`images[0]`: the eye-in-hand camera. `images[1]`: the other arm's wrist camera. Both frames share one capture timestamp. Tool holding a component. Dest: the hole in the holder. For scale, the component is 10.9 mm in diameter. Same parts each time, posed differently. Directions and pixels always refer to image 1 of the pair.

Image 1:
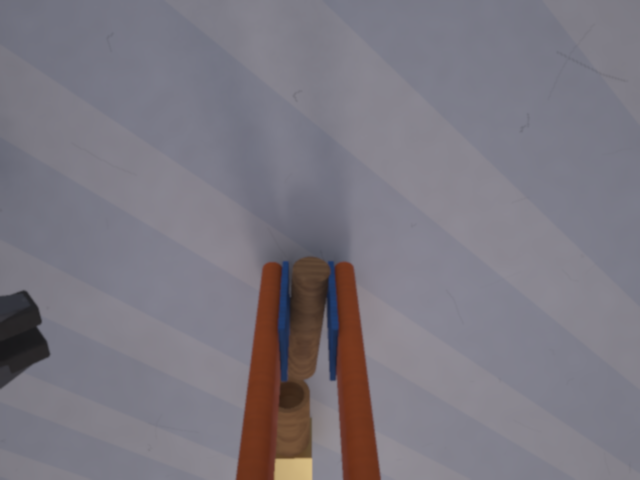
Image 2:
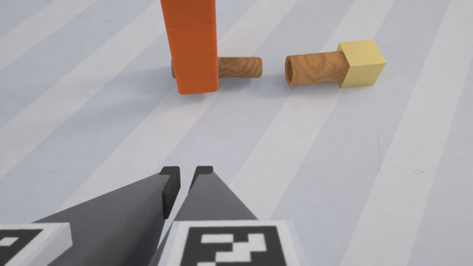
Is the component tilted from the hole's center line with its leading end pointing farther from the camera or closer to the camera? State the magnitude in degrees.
2.7 deg farther
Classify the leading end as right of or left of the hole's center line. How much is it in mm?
4 mm right
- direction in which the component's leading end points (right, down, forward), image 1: [-0.10, 0.79, 0.60]

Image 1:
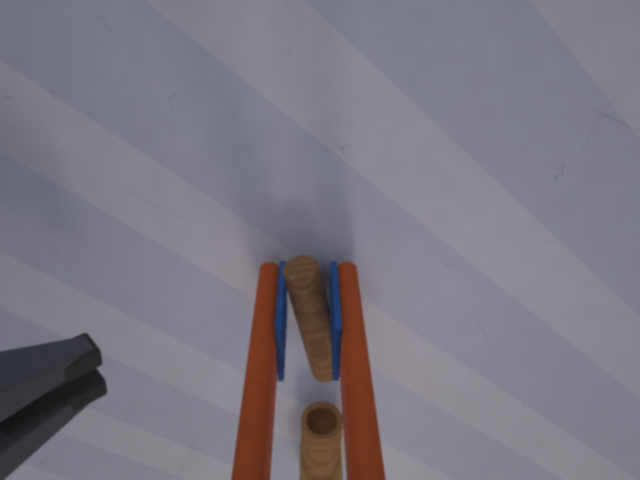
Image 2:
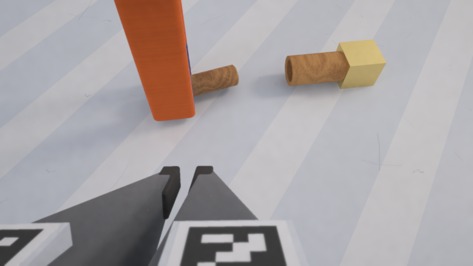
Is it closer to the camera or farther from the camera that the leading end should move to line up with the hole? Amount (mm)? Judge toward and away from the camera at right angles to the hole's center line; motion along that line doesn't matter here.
1 mm closer
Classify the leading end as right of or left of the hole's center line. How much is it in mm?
2 mm right
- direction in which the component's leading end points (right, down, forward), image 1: [0.17, 0.81, 0.56]

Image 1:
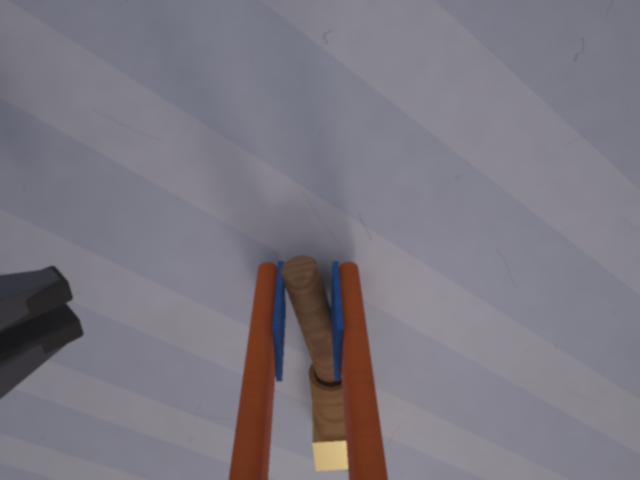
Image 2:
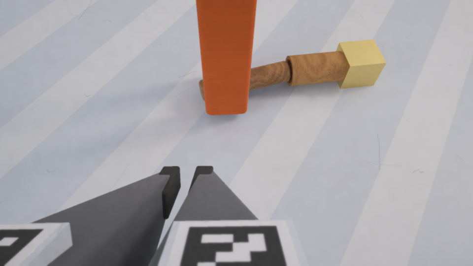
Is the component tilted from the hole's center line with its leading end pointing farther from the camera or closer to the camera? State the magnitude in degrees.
0.7 deg closer
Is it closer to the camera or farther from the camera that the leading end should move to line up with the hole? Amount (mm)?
0 mm
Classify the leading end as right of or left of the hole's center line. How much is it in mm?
0 mm
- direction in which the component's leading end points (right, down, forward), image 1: [0.22, 0.80, 0.55]

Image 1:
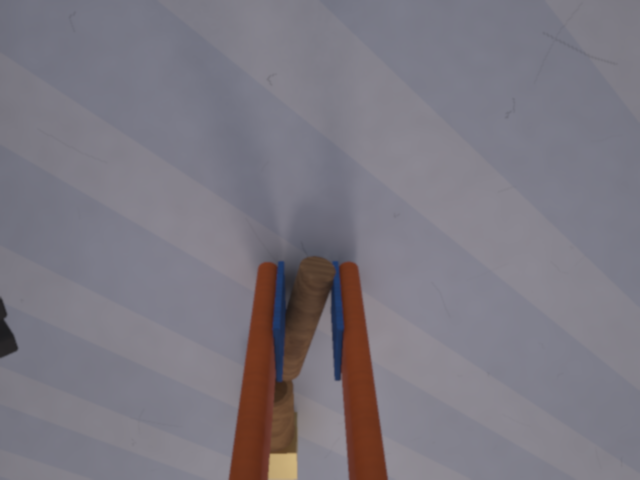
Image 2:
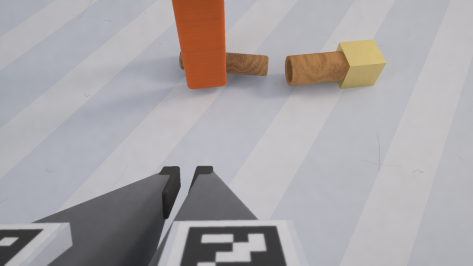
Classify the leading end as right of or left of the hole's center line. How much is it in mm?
5 mm right
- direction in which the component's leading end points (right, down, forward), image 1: [-0.26, 0.79, 0.56]
